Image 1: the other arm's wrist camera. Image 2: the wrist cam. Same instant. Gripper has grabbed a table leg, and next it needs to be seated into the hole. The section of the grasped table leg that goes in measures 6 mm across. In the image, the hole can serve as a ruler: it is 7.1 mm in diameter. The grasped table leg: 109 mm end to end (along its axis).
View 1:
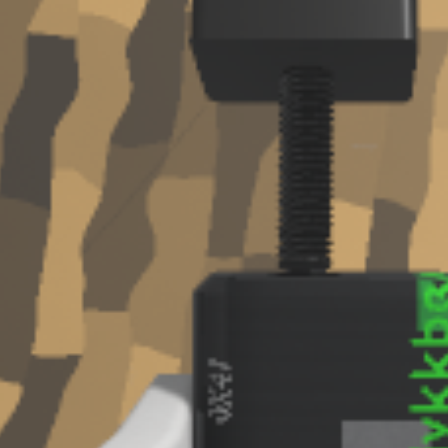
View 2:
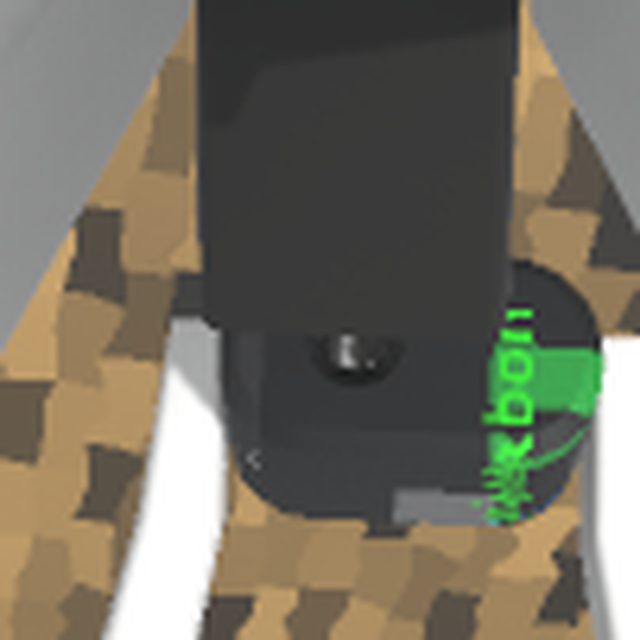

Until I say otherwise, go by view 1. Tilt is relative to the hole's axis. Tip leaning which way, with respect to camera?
Toward the camera.

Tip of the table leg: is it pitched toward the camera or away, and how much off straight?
Toward, 14°
